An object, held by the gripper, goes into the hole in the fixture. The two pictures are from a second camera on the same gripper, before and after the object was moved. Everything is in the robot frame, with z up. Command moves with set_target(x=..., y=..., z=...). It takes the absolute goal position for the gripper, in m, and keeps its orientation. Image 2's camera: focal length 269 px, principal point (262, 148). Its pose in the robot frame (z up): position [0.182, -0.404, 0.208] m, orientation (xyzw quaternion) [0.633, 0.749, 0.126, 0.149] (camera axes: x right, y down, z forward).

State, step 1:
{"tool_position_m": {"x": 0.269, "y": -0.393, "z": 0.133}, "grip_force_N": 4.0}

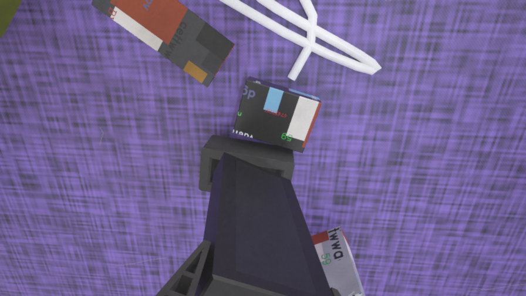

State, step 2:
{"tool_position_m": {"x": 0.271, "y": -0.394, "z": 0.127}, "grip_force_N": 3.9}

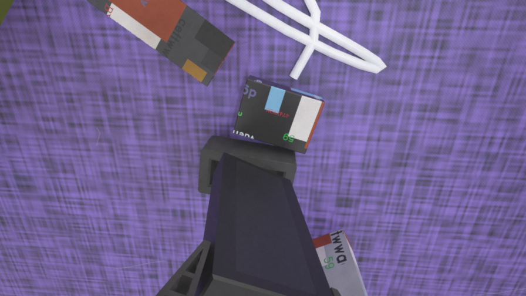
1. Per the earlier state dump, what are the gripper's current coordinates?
{"x": 0.271, "y": -0.394, "z": 0.127}
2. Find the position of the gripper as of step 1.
{"x": 0.269, "y": -0.393, "z": 0.133}
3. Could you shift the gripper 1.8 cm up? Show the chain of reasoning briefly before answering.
Now at {"x": 0.271, "y": -0.394, "z": 0.127}
Move by {"x": 0.000, "y": 0.000, "z": 0.018}
x: 0.271 + 0.000 = 0.271
y: -0.394 + 0.000 = -0.394
z: 0.127 + 0.018 = 0.145
Answer: set_target(x=0.271, y=-0.394, z=0.145)
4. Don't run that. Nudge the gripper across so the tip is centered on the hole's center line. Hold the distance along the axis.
set_target(x=0.283, y=-0.399, z=0.127)
